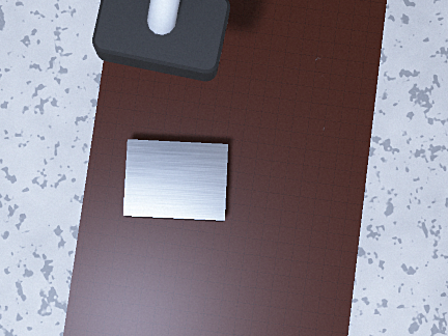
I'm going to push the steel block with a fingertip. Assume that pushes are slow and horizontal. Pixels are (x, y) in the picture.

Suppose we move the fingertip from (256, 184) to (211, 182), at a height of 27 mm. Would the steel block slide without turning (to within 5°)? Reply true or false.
true
